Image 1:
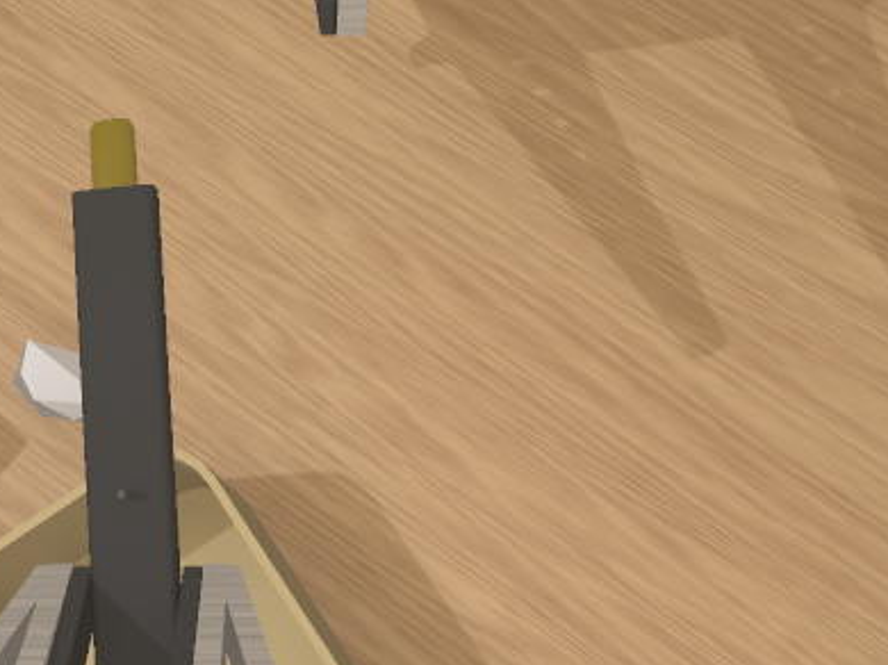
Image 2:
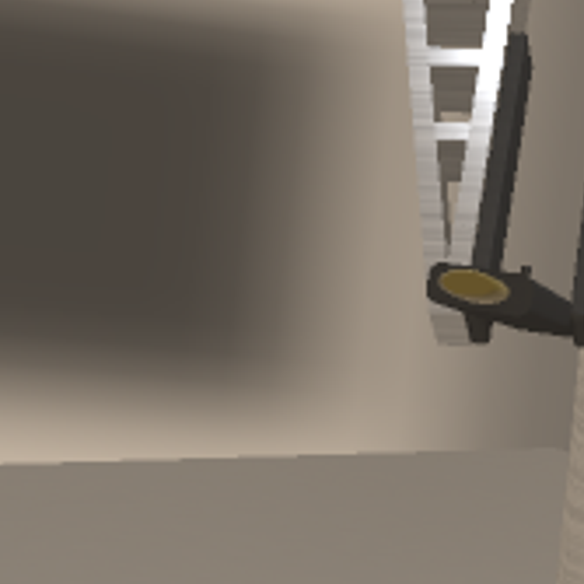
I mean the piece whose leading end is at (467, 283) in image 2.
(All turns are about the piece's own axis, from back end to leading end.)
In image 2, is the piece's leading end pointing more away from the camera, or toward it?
toward

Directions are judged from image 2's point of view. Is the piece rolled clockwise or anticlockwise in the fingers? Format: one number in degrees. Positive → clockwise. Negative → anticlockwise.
+7
